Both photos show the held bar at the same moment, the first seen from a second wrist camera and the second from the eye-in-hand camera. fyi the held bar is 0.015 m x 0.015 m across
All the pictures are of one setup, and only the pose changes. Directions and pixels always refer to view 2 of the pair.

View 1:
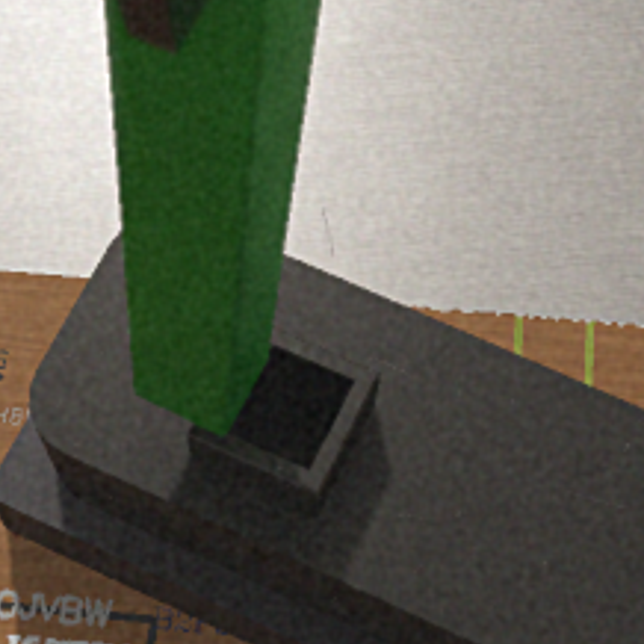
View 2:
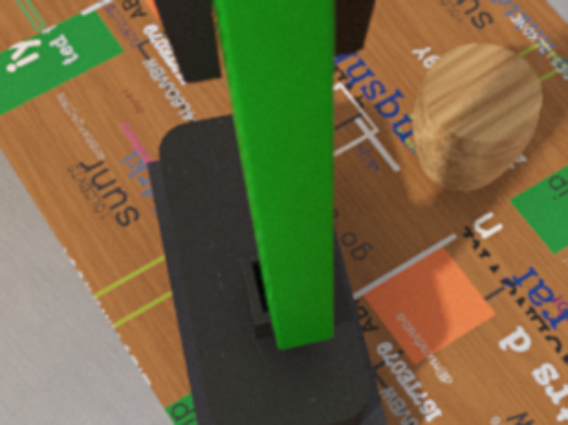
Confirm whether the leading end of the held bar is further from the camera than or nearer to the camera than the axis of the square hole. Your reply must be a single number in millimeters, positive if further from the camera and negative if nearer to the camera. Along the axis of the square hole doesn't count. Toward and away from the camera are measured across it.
-12

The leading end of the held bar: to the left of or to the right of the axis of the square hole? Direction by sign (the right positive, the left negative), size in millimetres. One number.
4
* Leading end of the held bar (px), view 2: x=300, y=319
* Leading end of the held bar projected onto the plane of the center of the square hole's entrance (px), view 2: x=300, y=321
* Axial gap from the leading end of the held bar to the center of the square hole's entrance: 2 mm

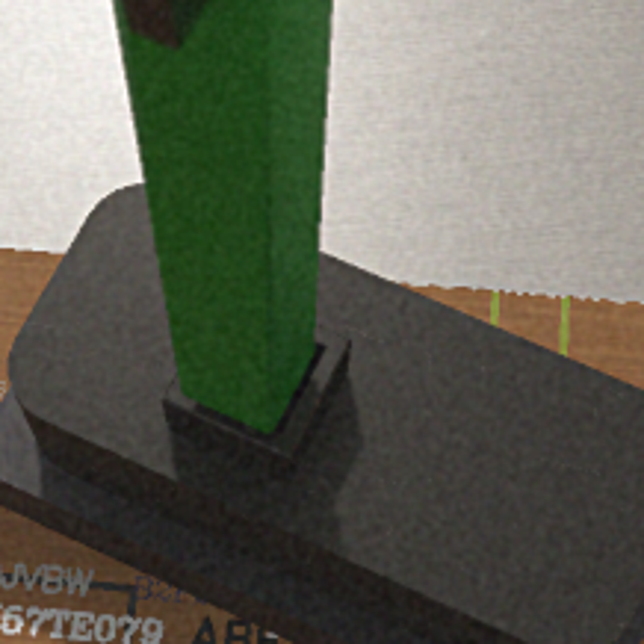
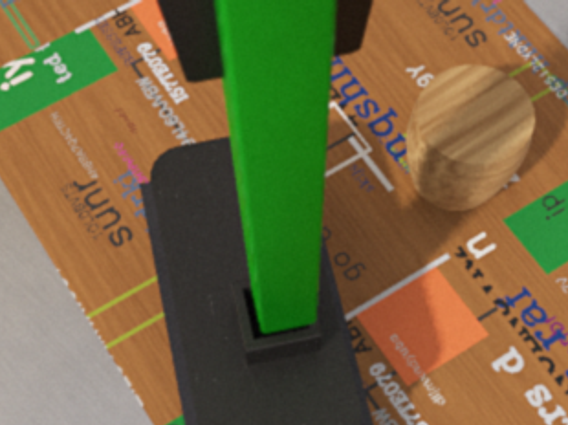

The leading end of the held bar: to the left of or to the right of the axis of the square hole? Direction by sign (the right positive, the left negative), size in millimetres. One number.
2
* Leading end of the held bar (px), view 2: x=283, y=302
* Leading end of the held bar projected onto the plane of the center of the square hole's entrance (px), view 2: x=284, y=307
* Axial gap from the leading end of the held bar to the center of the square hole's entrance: 3 mm

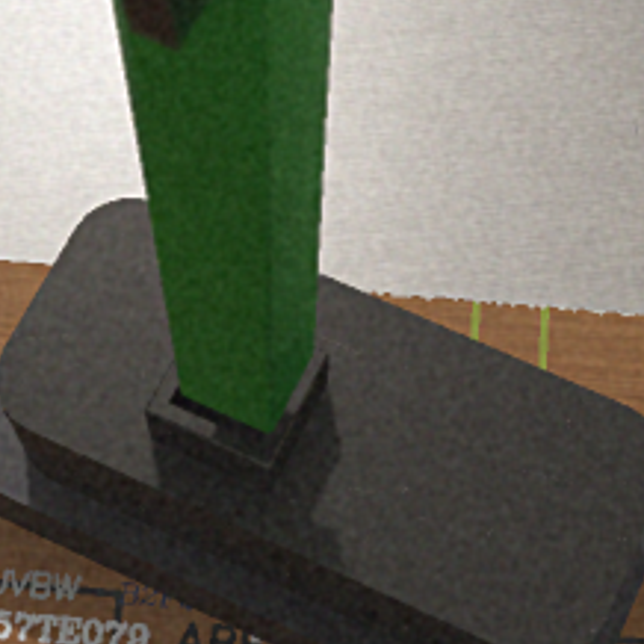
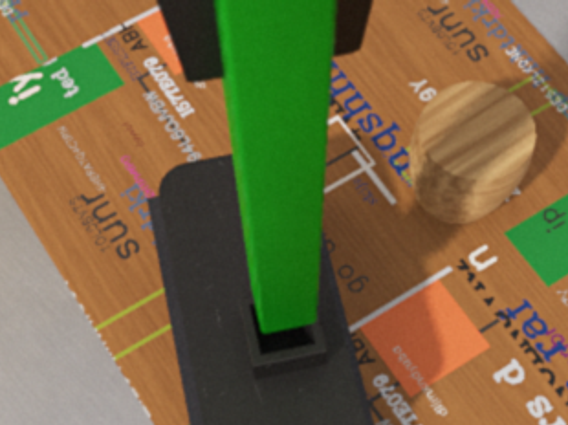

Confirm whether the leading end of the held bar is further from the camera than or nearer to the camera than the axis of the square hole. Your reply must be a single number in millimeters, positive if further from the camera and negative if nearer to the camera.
3

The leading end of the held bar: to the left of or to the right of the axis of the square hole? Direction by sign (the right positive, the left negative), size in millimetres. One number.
1
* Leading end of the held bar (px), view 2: x=283, y=302
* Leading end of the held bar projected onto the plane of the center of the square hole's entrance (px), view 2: x=284, y=315
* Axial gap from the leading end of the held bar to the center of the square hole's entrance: 8 mm

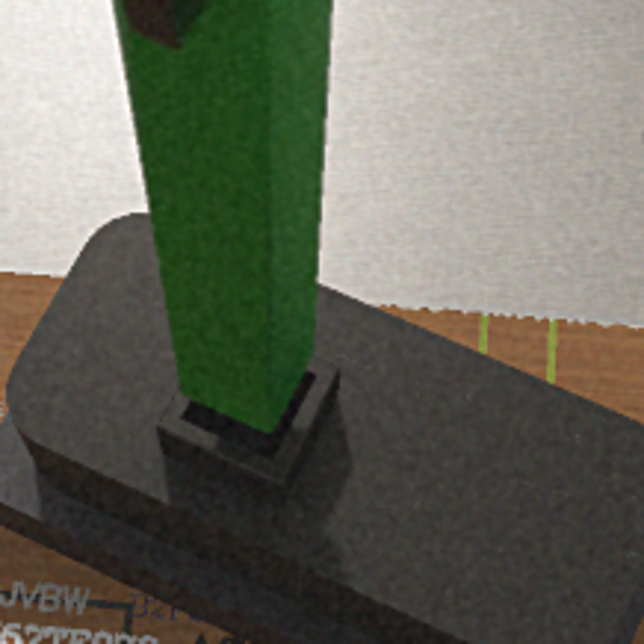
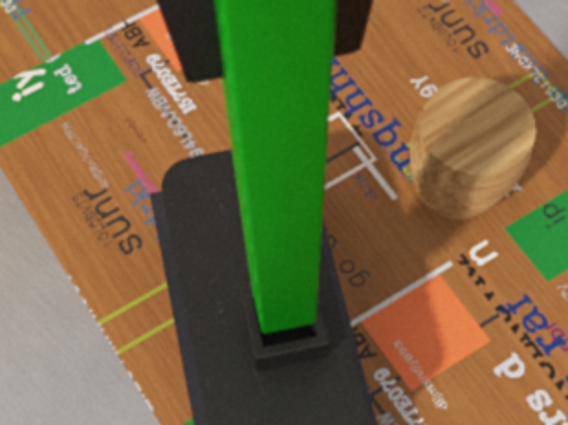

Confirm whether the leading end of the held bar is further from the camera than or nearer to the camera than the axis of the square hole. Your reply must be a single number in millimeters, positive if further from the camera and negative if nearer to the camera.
0

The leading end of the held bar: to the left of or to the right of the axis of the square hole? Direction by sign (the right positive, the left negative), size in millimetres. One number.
0
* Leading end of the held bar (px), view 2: x=283, y=302
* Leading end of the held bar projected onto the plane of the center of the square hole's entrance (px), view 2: x=284, y=316
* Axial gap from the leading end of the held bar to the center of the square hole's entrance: 9 mm

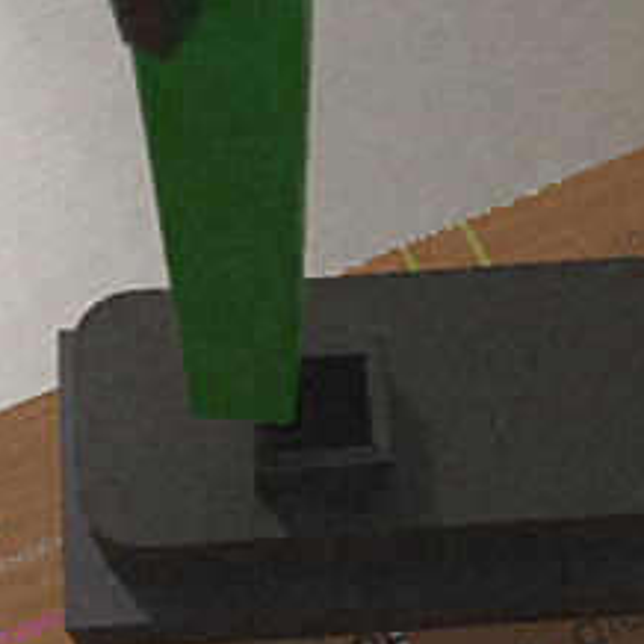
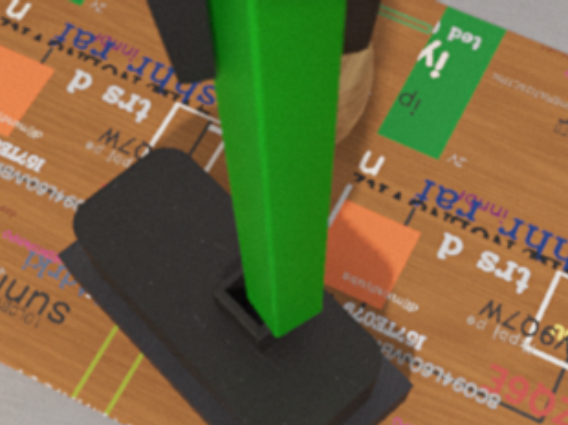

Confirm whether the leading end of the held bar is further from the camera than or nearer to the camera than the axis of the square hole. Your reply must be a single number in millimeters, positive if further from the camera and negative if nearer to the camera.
-9

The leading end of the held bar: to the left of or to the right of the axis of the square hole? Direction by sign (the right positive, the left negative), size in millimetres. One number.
6
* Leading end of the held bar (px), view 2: x=284, y=302
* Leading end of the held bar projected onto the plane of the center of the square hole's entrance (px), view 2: x=285, y=318
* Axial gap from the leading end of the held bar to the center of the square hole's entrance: 10 mm
